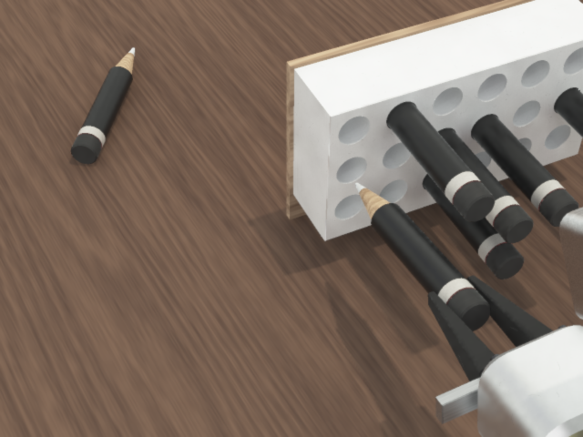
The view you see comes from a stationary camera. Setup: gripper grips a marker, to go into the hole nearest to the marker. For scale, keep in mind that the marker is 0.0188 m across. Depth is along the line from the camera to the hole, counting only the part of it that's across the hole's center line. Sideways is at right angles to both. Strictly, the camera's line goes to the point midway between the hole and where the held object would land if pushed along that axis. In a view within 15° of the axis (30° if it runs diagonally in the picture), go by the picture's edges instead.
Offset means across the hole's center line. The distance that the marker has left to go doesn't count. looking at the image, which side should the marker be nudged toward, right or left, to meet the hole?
right
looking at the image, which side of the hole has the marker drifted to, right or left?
left
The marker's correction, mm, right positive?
2.4 mm
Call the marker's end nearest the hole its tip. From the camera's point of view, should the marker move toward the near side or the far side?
Toward the far side.
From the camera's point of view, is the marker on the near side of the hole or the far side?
The near side.
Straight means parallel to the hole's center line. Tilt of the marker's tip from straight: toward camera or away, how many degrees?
Away, 7.9°
